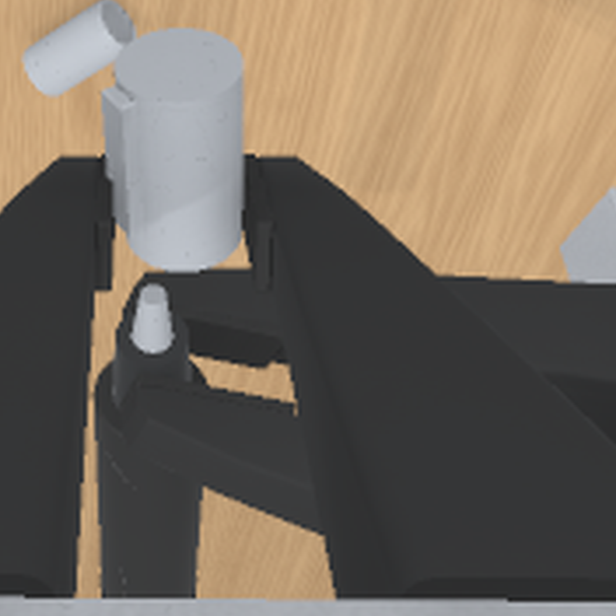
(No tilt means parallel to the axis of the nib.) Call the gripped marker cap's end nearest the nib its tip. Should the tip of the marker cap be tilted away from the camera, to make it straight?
Yes

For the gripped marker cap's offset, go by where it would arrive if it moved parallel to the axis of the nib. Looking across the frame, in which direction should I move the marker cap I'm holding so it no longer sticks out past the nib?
To the left.

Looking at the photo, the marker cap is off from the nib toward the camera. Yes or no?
No

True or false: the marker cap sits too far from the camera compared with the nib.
True

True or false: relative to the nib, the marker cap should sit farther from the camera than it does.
False

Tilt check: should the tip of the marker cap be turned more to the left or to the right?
left

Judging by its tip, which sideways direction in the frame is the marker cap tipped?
Right
